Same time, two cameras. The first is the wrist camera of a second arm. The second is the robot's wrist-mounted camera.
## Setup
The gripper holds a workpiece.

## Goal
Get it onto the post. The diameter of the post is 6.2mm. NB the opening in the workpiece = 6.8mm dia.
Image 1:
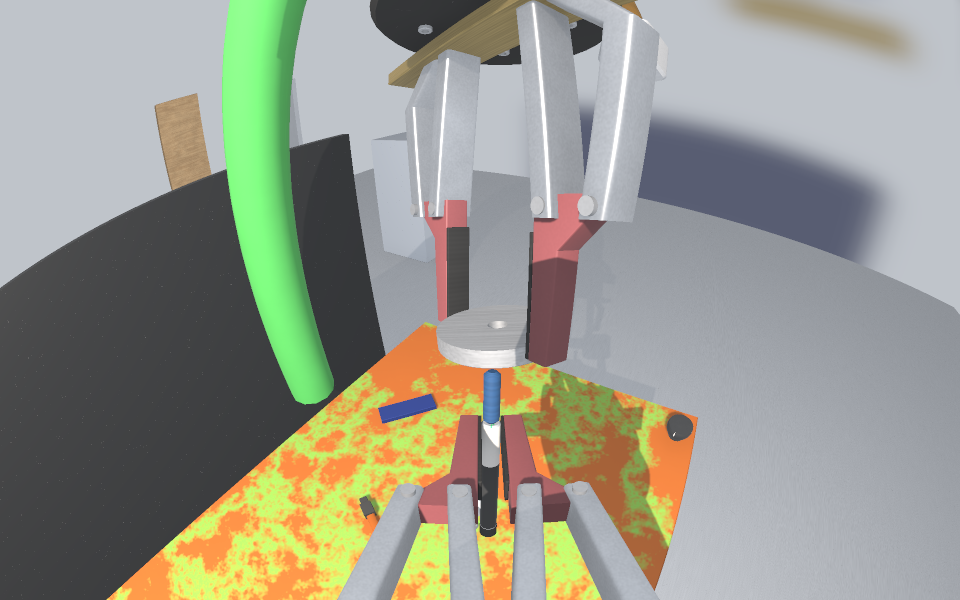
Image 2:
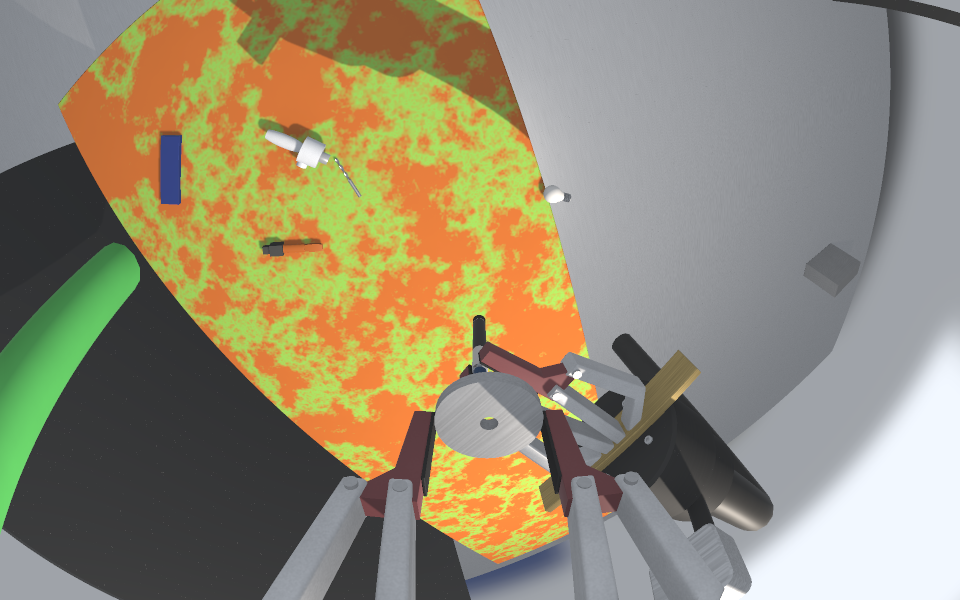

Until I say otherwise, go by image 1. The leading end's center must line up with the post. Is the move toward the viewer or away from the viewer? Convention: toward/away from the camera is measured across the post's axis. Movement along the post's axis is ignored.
Away
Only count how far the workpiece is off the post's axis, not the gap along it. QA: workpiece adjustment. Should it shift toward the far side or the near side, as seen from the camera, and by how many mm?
Far side, 2 mm
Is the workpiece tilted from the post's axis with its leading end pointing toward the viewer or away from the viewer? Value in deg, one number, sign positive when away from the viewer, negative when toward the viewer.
5
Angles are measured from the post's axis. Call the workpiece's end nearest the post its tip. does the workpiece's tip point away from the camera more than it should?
yes
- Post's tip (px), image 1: (492, 371)
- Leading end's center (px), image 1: (498, 340)
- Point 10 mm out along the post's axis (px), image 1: (493, 344)
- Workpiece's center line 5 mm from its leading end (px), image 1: (497, 326)
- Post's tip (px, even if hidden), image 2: (480, 395)
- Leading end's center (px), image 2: (488, 413)
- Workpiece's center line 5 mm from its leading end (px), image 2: (489, 422)
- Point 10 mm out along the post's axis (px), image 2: (480, 410)
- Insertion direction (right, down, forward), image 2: [-0.01, -0.33, 0.94]
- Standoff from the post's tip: 12 mm
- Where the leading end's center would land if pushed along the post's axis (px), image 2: (487, 395)
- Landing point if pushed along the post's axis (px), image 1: (497, 373)
